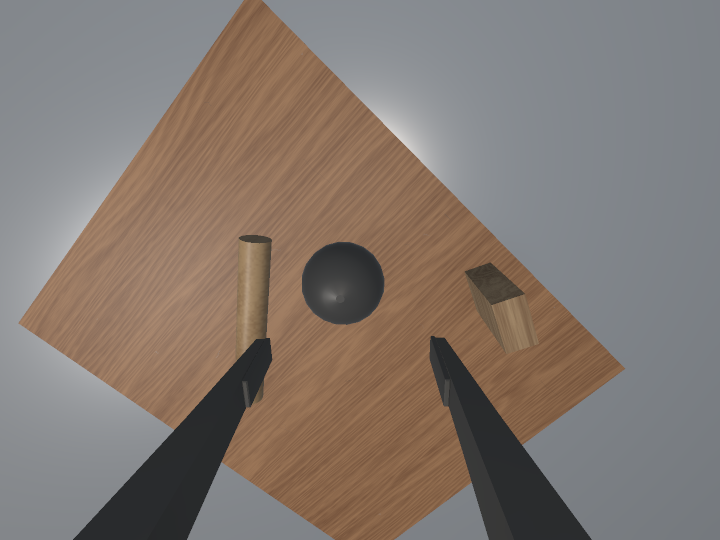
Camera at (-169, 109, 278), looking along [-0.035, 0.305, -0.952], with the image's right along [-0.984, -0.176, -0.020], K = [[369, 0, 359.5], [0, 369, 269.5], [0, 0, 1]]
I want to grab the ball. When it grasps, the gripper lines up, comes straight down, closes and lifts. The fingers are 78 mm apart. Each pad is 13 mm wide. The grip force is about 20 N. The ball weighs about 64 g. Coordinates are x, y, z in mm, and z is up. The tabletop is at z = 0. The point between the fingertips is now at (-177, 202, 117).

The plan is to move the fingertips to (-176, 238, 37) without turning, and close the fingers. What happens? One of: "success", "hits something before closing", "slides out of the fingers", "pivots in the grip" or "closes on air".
closes on air

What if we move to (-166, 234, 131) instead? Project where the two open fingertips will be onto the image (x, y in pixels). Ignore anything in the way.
(234, 416) and (396, 416)

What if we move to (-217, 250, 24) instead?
(345, 350) and (445, 349)

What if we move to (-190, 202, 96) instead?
(304, 333) and (446, 331)

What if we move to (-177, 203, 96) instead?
(280, 332) and (423, 330)

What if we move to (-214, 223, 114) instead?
(337, 392) and (487, 392)

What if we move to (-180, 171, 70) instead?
(301, 263) and (434, 261)

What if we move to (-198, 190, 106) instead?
(317, 325) and (470, 323)

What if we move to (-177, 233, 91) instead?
(277, 372) and (410, 371)
